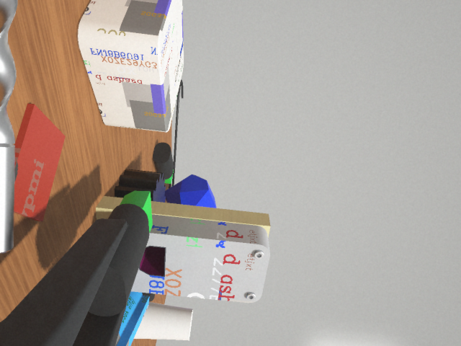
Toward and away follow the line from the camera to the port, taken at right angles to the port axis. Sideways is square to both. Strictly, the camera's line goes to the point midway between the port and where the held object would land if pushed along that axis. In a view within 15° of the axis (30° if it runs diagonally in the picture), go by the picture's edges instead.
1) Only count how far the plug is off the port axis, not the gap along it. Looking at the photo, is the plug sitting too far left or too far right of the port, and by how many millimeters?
Too far left, 15 mm
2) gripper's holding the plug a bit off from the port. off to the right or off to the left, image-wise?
to the left
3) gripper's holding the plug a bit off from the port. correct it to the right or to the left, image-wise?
to the right
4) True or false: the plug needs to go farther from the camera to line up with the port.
True
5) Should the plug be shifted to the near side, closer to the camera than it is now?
No
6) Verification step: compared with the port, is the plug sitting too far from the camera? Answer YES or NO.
NO
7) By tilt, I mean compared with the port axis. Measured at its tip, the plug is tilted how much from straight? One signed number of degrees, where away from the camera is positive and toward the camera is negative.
+2°
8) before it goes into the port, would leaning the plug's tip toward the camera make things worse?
no
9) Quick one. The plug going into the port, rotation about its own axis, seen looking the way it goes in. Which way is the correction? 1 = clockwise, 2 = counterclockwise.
1
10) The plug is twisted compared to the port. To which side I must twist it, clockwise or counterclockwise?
Clockwise
